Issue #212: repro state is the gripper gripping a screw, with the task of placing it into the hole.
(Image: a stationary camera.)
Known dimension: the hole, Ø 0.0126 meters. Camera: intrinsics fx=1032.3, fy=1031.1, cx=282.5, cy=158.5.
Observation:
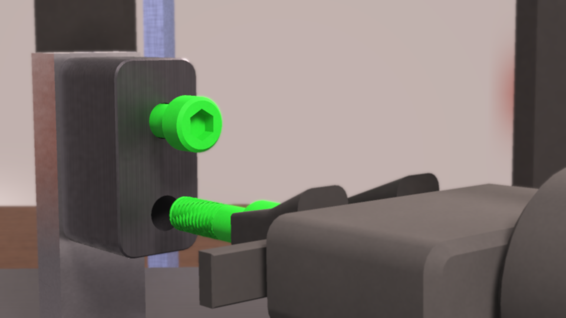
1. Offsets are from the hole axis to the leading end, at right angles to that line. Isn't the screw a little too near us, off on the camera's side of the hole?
Yes

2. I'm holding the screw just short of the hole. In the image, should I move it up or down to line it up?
down

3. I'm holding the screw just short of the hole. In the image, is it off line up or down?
up

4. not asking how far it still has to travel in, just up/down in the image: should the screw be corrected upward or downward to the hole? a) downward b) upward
a
